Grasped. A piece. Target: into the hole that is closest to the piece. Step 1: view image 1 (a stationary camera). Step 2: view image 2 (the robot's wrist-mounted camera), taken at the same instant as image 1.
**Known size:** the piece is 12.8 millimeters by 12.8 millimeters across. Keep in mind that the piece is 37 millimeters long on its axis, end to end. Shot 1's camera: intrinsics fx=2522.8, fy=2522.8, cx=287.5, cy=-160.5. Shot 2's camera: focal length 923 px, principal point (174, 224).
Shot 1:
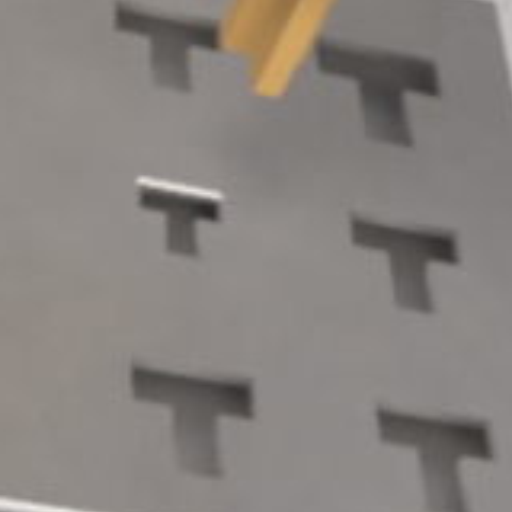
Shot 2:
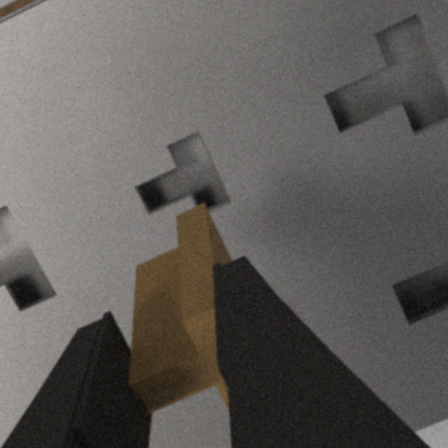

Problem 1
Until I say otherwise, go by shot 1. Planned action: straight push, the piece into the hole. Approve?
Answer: Yes. It's lined up and straight, so push it straight in.
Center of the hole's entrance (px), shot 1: (182, 220)
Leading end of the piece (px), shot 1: (260, 69)
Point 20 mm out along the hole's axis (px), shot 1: (224, 136)
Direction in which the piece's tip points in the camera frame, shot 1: [-0.35, 0.75, 0.56]
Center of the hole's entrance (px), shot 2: (178, 184)
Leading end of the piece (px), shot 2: (182, 257)
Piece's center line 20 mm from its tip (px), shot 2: (186, 315)
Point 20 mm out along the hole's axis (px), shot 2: (180, 220)
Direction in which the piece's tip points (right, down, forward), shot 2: [-0.02, -0.33, 0.94]
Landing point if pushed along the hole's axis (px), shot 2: (179, 185)
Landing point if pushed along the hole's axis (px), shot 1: (184, 221)
